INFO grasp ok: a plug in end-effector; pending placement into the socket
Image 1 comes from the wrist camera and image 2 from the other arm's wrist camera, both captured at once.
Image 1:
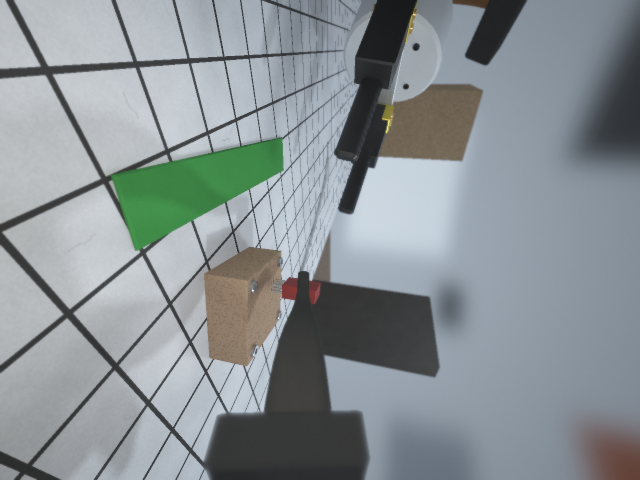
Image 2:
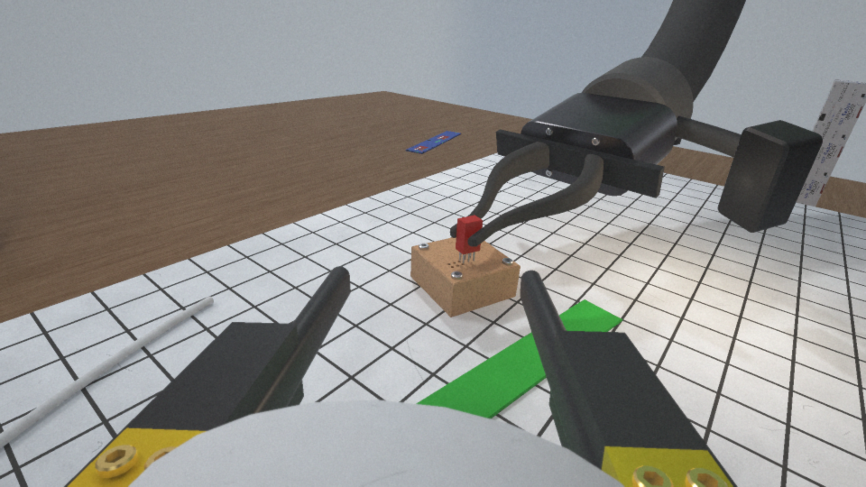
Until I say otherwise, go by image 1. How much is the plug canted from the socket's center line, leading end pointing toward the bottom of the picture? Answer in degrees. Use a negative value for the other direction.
-1

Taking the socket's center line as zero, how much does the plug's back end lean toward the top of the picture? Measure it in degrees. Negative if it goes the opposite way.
-1

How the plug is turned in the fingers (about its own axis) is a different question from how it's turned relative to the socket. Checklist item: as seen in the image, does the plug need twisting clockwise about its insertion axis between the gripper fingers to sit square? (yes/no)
No

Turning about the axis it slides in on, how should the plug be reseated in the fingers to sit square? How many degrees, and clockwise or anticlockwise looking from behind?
14 degrees anticlockwise

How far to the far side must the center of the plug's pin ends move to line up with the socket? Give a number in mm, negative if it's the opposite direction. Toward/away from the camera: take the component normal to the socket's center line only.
6.1

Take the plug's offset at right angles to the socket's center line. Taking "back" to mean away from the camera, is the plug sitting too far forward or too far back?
too far forward

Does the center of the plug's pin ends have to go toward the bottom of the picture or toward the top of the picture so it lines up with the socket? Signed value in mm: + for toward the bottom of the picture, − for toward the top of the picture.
-0.6

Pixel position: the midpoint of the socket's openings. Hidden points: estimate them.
(274, 284)

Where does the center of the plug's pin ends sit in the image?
(274, 285)

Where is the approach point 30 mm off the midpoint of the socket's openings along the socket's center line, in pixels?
(323, 291)

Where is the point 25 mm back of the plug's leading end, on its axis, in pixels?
(316, 292)

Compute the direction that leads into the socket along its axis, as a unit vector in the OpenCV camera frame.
[-0.97, -0.11, 0.19]

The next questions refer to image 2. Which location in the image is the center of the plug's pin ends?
(466, 260)

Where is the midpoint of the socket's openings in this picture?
(456, 264)

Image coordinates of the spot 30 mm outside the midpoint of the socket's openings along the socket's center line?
(460, 216)

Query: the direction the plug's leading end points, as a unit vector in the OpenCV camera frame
[-0.04, 0.90, 0.43]

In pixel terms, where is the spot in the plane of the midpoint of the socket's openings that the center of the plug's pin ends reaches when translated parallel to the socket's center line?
(466, 263)

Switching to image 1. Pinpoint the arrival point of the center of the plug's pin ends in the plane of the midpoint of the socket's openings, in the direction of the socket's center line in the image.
(270, 284)

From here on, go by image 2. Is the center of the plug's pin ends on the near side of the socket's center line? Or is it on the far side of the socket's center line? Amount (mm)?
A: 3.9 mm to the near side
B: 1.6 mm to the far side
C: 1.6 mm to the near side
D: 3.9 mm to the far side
B

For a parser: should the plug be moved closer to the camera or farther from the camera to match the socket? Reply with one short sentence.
It should be moved closer to the camera.
